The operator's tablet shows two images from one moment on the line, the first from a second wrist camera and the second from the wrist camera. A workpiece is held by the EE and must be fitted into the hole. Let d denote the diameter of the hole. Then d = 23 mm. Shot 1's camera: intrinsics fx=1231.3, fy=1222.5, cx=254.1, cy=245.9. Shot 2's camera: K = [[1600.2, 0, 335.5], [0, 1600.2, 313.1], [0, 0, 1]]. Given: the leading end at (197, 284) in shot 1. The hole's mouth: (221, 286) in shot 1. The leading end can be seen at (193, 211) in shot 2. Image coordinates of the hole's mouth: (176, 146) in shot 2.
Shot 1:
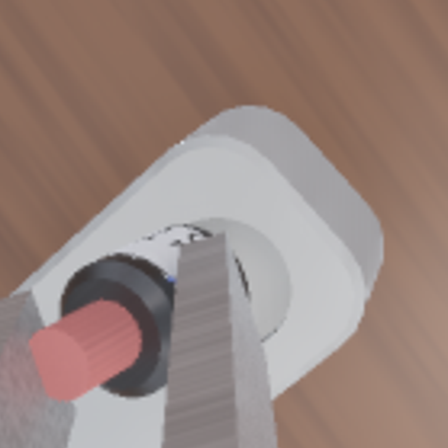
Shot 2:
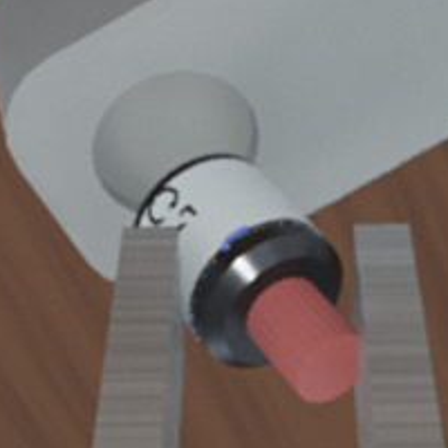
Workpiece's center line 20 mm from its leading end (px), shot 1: (124, 326)
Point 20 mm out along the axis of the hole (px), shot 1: (189, 327)
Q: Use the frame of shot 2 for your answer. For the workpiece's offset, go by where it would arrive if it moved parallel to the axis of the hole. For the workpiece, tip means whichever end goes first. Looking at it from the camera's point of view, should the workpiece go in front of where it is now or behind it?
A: front
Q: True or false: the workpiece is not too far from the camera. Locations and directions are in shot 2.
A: False
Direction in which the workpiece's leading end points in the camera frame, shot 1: [0.47, -0.26, 0.84]
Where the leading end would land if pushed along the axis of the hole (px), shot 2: (177, 170)
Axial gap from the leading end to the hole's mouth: 10.7 mm
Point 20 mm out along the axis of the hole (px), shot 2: (207, 225)
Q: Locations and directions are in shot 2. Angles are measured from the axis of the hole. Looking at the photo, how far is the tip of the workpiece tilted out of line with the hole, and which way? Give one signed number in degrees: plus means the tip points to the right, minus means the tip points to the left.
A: -14°
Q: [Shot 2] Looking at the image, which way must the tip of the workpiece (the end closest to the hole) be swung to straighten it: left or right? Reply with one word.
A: right
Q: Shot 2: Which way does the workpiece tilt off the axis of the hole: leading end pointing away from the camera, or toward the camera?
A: Toward
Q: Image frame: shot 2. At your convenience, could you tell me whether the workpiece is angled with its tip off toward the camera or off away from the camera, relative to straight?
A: Toward
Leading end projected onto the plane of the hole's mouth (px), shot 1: (213, 264)
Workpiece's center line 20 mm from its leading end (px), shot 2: (268, 295)
